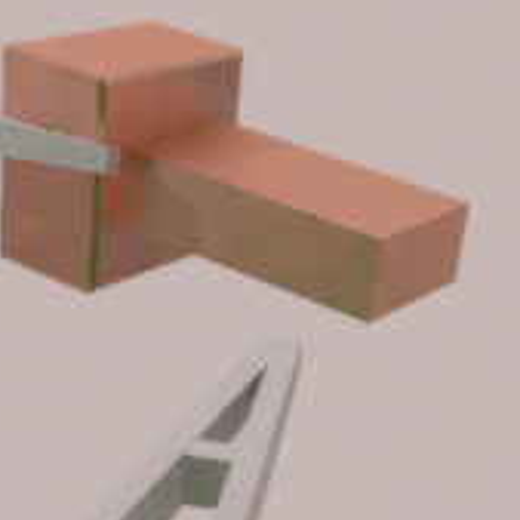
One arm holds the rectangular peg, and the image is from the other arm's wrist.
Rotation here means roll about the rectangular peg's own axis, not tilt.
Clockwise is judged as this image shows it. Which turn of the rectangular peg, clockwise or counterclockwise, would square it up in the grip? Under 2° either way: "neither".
clockwise
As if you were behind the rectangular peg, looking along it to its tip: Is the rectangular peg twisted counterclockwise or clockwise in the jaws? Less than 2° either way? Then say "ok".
clockwise
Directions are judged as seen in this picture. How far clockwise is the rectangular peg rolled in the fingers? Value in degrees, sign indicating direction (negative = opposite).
-19
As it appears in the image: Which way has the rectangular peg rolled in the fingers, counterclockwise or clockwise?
counterclockwise
